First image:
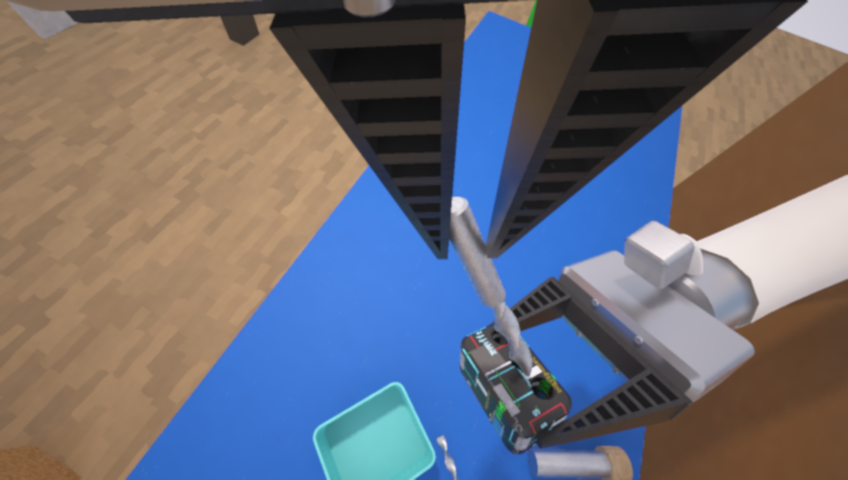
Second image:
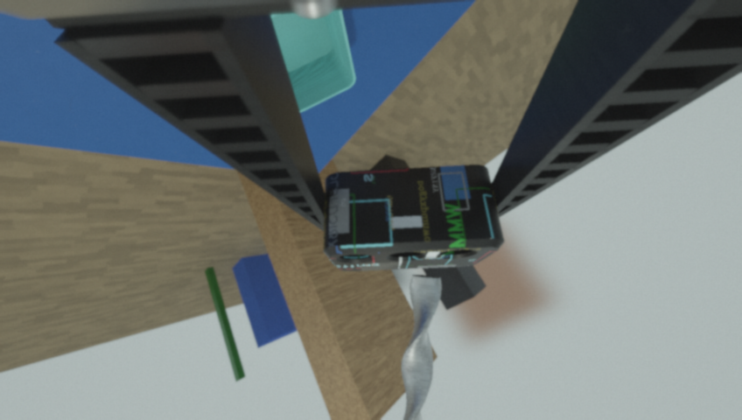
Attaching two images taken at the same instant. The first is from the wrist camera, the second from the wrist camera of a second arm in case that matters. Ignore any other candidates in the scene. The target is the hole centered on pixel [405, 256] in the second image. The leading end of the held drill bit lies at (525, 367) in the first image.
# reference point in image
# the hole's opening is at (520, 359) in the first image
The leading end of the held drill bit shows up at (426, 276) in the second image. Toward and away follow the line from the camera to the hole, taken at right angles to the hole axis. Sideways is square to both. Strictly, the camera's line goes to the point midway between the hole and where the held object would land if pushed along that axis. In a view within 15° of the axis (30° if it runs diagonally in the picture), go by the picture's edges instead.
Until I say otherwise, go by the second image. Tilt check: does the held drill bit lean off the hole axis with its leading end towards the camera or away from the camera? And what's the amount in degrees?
18 degrees towards

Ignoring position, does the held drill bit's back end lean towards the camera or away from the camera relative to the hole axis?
away

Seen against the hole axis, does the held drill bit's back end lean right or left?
left

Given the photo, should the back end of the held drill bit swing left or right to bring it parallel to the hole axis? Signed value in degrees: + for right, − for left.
12

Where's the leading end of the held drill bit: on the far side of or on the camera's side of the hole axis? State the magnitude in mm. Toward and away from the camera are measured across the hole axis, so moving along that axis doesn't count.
5.1 mm to the far side

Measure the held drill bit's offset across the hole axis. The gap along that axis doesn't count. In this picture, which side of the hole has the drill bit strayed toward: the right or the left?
It has strayed toward the right.

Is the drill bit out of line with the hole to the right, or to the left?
right

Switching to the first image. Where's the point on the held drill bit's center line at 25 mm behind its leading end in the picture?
(514, 343)

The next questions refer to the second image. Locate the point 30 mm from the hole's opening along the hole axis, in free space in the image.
(413, 350)

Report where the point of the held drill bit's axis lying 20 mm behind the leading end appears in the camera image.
(420, 332)

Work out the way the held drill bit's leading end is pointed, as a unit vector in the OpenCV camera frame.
[0.11, -0.99, 0.05]

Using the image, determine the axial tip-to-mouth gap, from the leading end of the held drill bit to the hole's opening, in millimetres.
6.6

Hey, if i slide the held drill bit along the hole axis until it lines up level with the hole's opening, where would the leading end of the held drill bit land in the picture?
(424, 258)

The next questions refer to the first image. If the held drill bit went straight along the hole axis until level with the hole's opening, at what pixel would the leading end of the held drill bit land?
(523, 372)
